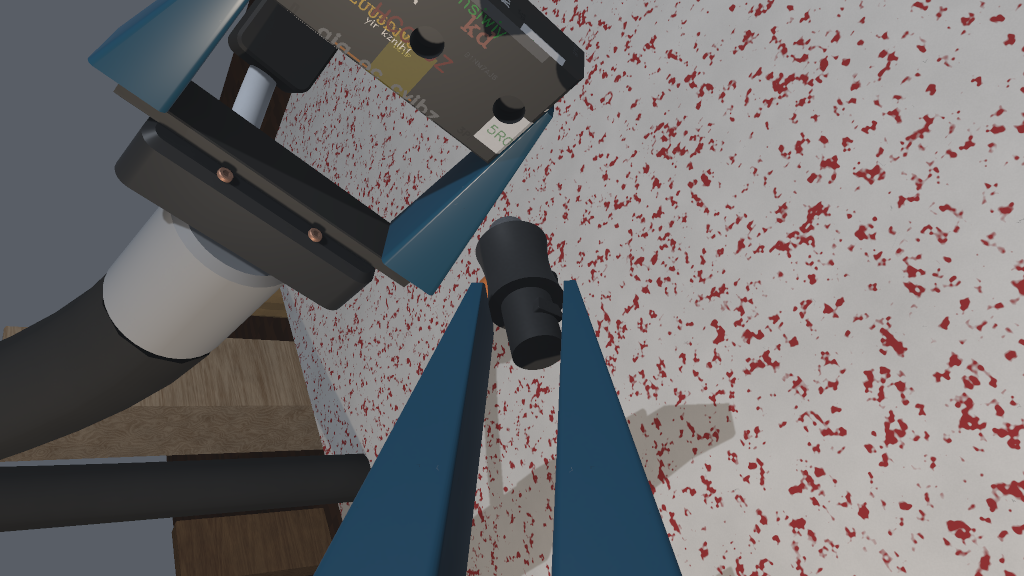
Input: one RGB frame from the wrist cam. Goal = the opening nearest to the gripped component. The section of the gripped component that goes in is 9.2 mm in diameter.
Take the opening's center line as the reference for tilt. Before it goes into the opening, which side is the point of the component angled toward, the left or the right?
It's angled toward the left.
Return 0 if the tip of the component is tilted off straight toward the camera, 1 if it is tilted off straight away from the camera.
1
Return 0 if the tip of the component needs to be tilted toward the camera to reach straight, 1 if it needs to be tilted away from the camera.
0
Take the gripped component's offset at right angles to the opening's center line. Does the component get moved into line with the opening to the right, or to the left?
left
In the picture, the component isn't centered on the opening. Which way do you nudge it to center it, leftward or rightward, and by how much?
Leftward, 3.7 mm
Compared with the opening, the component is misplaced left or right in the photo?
Right
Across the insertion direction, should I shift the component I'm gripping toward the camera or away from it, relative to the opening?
I should shift it away from the camera.
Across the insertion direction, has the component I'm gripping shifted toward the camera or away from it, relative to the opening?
It has shifted toward the camera.
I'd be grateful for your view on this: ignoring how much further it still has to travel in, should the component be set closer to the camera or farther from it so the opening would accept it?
farther
